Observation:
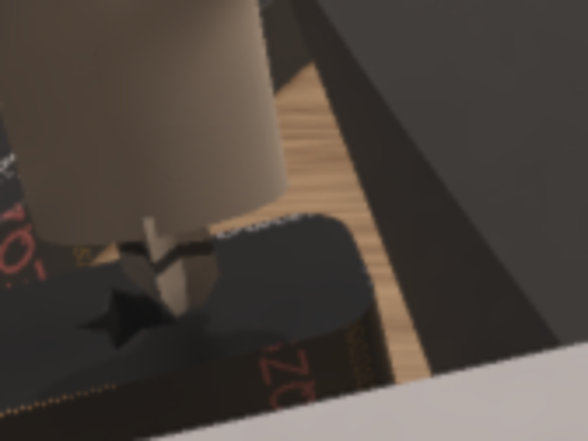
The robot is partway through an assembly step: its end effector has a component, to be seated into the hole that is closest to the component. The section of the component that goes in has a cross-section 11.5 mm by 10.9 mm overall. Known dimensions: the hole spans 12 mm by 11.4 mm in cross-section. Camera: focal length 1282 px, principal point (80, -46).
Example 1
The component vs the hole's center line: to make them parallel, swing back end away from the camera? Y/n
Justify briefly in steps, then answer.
Bottom at (182, 300)
30 mm back along its center line: (134, 91)
If it were straight, that would be at (117, 78)
The difference has a component of 15.1 px towards the camera
At about 3.91 px/mm, that's 15.1 / 3.91 = 3.9 mm
Its back end leans asin(3.9 / 30) = 7° that way, so its bottom points away from the camera
Answer: Yes

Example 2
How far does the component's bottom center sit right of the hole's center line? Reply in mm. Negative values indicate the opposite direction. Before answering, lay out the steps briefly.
Bottom at (182, 300), hole at (129, 313)
Gap along the axis ≈ 2.4 mm
Pushed straight in, it lands at (187, 317)
Its miss has a component of 54.3 px right
Scale that way ≈ 8.32 px/mm
Offset = 54.3 / 8.32 = 6.5 mm
Answer: 6.5

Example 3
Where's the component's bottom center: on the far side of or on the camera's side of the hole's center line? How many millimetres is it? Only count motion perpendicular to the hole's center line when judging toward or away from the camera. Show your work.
Bottom at (182, 300), hole at (129, 313)
Gap along the axis ≈ 2.4 mm
Pushed straight in, it lands at (187, 317)
Its miss has a component of 20.2 px towards the camera
Scale that way ≈ 4.96 px/mm
Offset = 20.2 / 4.96 = 4.1 mm
Answer: Camera's side, 4.1 mm

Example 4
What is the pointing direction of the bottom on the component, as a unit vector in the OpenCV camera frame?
[0.21, 0.87, 0.44]

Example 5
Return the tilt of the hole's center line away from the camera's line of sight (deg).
55 degrees

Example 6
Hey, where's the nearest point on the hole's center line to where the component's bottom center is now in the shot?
(124, 297)
